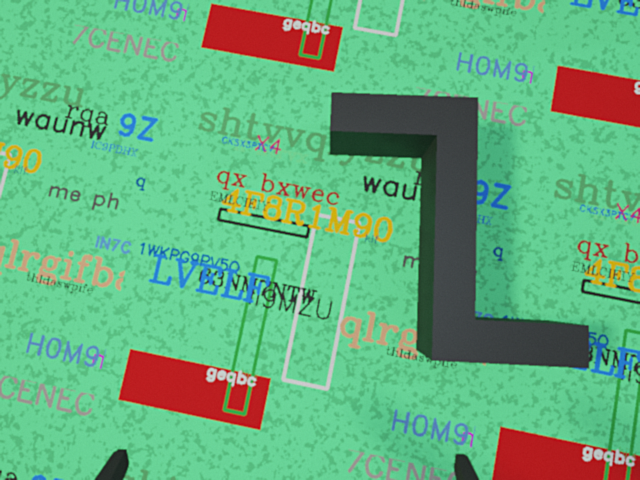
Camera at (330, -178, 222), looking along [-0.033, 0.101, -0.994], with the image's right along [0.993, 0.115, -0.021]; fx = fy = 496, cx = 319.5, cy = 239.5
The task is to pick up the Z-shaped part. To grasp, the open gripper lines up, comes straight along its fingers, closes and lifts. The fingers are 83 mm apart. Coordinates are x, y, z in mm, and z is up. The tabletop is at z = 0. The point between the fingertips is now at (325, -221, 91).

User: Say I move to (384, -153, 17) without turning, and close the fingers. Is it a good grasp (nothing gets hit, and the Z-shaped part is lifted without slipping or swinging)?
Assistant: Yes.

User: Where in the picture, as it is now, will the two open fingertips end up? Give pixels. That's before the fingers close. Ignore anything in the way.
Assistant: (365, 246) and (567, 247)

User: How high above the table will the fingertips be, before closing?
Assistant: 17 mm

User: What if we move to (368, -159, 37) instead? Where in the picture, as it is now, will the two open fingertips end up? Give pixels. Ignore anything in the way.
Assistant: (324, 252) and (548, 253)

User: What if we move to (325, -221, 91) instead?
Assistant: (128, 456) and (454, 460)

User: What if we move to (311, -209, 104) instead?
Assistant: (53, 411) and (412, 415)
